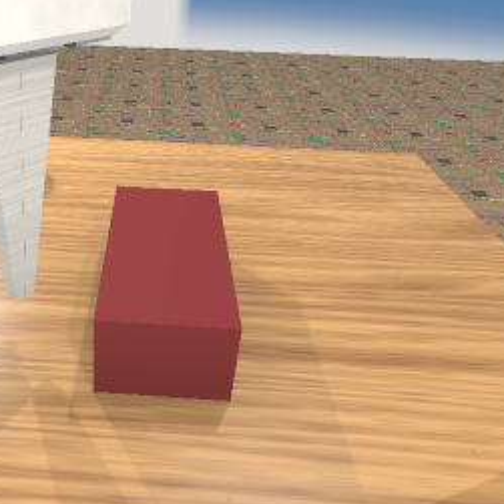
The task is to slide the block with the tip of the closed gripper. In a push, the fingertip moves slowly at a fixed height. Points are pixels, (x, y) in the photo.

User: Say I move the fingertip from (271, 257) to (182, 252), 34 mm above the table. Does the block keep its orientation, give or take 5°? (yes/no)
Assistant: yes
